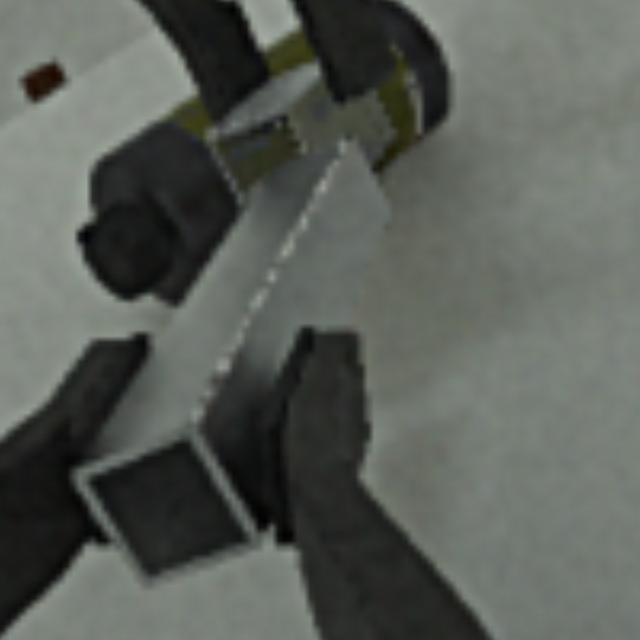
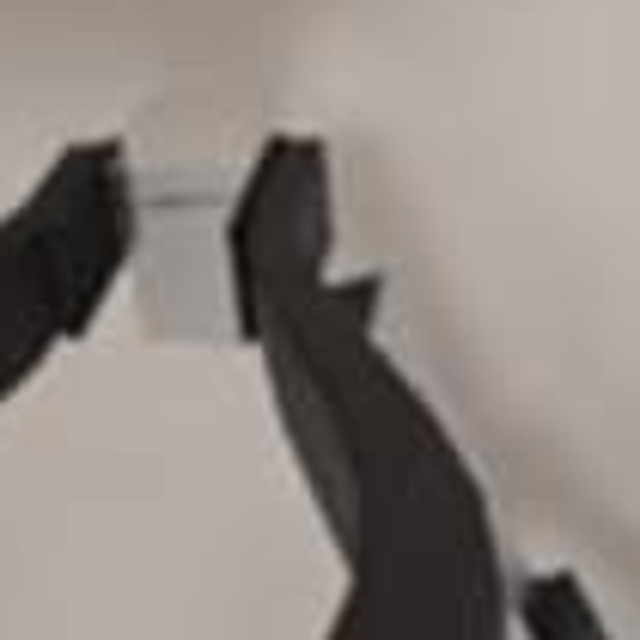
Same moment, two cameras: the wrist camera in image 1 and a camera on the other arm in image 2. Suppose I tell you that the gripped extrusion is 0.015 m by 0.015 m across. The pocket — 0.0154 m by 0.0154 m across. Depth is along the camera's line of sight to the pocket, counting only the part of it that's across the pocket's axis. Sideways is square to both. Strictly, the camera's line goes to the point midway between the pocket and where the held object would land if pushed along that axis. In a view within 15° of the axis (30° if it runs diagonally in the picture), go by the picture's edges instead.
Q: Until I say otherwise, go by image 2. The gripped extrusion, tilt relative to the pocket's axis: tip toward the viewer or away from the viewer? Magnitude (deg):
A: Away, 6°
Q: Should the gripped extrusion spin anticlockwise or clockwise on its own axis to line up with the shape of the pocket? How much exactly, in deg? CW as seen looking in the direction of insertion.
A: Anticlockwise, 1°
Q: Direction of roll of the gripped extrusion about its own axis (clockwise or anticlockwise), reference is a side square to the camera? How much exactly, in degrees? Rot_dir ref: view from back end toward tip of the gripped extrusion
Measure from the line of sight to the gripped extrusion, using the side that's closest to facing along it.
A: Anticlockwise, 22°
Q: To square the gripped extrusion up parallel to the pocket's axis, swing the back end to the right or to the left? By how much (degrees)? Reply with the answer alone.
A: Left, 15°
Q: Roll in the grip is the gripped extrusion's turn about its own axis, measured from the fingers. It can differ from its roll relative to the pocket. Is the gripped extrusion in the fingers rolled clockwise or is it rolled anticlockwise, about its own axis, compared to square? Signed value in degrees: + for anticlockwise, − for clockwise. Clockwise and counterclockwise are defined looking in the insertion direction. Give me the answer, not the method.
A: 21
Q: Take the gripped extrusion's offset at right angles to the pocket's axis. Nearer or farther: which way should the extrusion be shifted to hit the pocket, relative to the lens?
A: Nearer
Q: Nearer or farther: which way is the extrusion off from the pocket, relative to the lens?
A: Farther
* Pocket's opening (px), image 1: [269, 168]
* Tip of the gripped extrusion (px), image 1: [331, 193]
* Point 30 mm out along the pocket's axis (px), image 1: [182, 253]
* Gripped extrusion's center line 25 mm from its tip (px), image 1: [301, 248]
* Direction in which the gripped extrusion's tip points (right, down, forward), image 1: [0.01, -0.46, 0.89]
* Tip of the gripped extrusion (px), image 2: [333, 310]
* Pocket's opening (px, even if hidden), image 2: [229, 304]
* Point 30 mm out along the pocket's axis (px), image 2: [262, 469]
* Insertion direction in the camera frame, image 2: [-0.01, -0.83, -0.56]
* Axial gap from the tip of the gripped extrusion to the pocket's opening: 5.7 mm
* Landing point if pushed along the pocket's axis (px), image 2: [328, 277]
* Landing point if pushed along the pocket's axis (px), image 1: [345, 177]
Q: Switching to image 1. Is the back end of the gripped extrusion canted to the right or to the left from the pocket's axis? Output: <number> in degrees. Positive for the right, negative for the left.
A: 5
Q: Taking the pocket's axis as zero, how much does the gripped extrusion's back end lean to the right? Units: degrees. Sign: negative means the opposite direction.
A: 5
